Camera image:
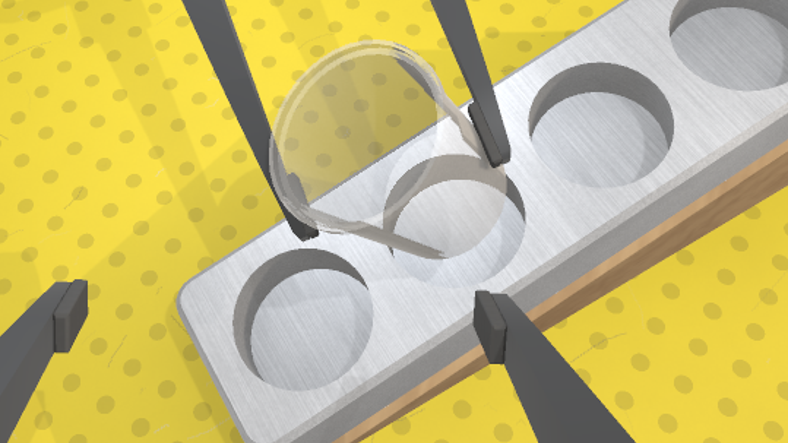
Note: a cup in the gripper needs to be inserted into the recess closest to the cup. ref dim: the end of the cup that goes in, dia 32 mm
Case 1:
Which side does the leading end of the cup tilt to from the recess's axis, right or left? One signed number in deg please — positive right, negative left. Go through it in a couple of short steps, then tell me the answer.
Leading end at (442, 192)
30 mm back along its center line: (380, 151)
If it were straight, that would be at (427, 137)
The difference has a component of 49.7 px left
At about 4.75 px/mm, that's 49.7 / 4.75 = 10.5 mm
Its tail end leans asin(10.5 / 30) = 20° that way, so its leading end points right
Answer: 20
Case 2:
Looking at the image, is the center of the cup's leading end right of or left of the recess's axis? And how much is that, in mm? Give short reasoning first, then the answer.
Leading end at (442, 192), recess at (453, 218)
Gap along the axis ≈ 17.7 mm
Pushed straight in, it lands at (450, 219)
Its miss has a component of 2.8 px left
Scale that way ≈ 4.01 px/mm
Offset = 2.8 / 4.01 = 0.7 mm
Answer: 0.7 mm left
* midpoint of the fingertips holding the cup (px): (405, 200)
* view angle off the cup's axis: 32°
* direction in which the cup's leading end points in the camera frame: [0.55, 0.38, 0.75]
